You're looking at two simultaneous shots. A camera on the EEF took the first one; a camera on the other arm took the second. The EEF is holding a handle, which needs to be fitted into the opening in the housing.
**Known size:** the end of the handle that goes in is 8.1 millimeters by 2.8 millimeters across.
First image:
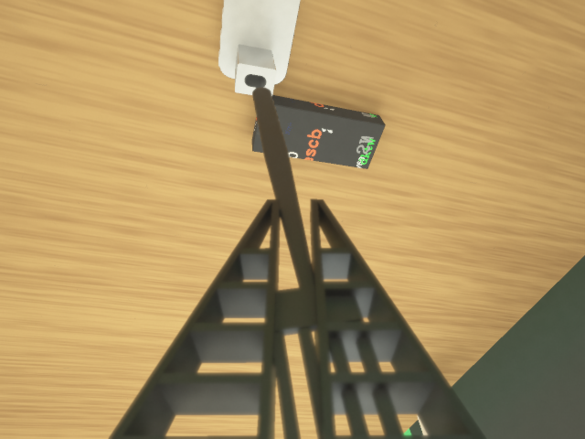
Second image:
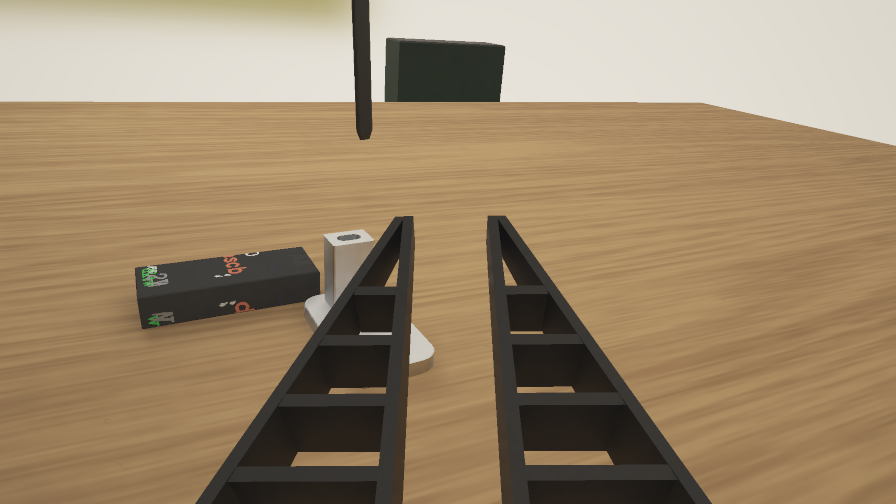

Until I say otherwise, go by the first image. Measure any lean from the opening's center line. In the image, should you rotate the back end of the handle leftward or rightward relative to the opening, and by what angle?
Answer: Leftward, 3°

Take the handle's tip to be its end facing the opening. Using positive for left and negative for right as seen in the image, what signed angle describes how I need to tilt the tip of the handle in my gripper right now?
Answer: -3°

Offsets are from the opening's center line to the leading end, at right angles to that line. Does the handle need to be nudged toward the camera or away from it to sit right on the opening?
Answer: Away from it

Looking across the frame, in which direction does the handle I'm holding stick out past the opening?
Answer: To the right.

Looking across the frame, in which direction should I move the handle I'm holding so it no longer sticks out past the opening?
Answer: To the left.

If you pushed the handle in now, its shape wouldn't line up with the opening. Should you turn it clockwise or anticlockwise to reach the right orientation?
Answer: Turn it clockwise.

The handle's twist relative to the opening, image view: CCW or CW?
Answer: CCW
